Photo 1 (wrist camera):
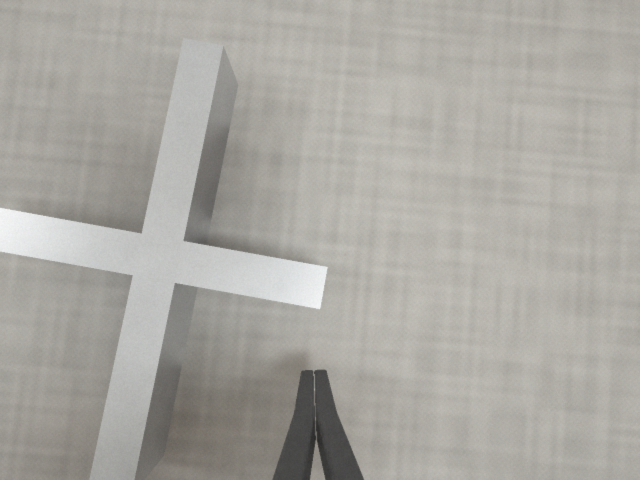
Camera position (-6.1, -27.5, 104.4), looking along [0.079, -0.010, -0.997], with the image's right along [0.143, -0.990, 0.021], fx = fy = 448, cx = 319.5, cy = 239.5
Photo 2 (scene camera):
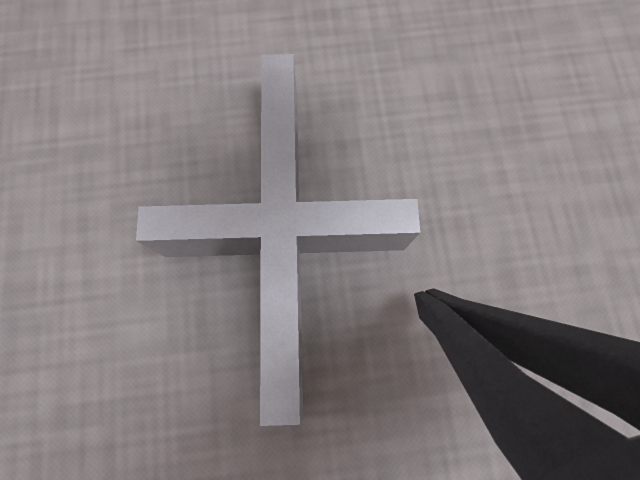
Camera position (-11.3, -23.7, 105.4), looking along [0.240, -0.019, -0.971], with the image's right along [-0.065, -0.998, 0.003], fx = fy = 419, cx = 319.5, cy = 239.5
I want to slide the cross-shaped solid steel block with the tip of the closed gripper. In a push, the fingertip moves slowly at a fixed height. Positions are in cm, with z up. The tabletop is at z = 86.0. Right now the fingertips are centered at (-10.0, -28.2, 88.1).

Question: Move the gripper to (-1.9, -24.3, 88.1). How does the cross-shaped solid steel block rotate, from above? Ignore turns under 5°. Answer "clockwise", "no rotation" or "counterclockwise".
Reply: counterclockwise
